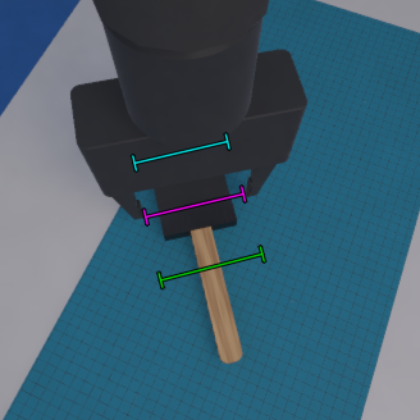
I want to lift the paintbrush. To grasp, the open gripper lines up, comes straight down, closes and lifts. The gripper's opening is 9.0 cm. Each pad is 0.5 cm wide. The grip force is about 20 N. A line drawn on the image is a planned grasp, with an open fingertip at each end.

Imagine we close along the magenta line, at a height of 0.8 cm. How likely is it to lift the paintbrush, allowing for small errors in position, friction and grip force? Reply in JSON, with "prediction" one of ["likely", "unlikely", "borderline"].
{"prediction": "likely"}
